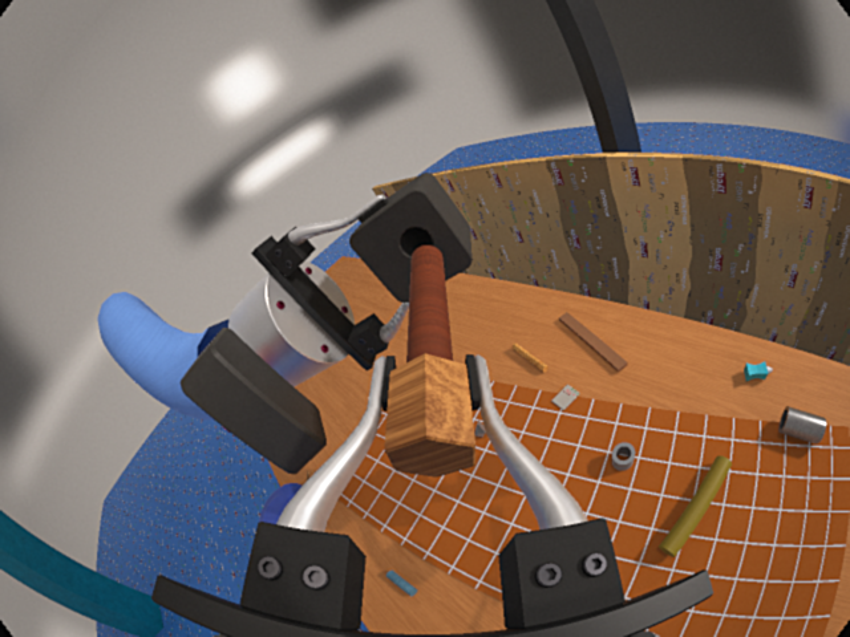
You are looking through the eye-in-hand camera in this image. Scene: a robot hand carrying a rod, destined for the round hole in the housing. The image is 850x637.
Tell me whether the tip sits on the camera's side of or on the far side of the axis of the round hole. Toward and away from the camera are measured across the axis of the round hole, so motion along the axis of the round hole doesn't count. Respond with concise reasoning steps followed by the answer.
Tip at (427, 257), round hole at (416, 243)
Gap along the axis ≈ 8.9 mm
Pushed straight in, it lands at (429, 249)
Its miss has a component of 2.2 px away from the camera
Scale that way ≈ 2.13 px/mm
Offset = 2.2 / 2.13 = 1.0 mm
=> far side

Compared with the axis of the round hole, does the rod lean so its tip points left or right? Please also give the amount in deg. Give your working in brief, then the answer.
Tip at (427, 257)
50 mm back along its center line: (429, 346)
If it were straight, that would be at (409, 334)
The difference has a component of 23.0 px right
At about 3.57 px/mm, that's 23.0 / 3.57 = 6.4 mm
Its tail end leans asin(6.4 / 50) = 7° that way, so its tip points left
=> 7 degrees left

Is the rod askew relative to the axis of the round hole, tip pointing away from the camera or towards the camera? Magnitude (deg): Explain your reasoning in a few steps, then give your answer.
Tip at (427, 257)
50 mm back along its center line: (429, 346)
If it were straight, that would be at (409, 334)
The difference has a component of 7.6 px away from the camera
At about 2.76 px/mm, that's 7.6 / 2.76 = 2.8 mm
Its tail end leans asin(2.8 / 50) = 3° that way, so its tip points towards the camera
=> 3 degrees towards

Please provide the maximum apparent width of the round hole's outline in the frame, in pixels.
33

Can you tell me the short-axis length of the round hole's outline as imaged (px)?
30

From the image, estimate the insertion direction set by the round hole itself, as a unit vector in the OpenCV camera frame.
[0.10, -0.58, 0.81]
